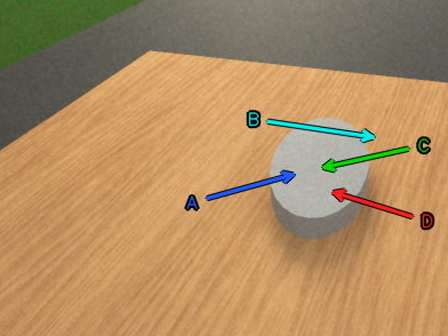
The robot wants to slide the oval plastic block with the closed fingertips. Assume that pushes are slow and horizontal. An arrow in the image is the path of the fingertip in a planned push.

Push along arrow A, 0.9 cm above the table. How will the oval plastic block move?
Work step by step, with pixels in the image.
The push goes from (207, 198) to (292, 174).
In the image, it goes mostly right.
The center of mass is at (320, 170).
The push's line passes through the center of mass.
Pushing right, through the center of mass, slides it with almost no turn.
Answer: It slides along with almost no turn.
